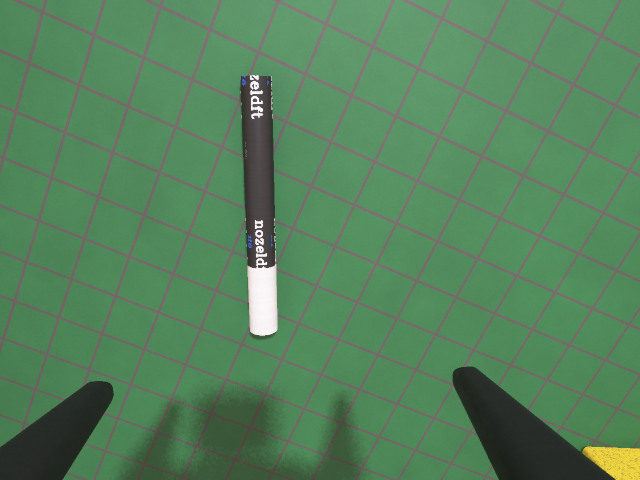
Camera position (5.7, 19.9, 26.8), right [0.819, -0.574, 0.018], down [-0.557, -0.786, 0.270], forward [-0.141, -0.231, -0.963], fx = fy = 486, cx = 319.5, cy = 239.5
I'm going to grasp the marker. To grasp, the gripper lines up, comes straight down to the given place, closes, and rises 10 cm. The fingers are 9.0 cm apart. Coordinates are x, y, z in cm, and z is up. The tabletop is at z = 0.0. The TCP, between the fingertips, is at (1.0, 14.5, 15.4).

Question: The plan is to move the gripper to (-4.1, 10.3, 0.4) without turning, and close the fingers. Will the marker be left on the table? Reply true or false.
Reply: true
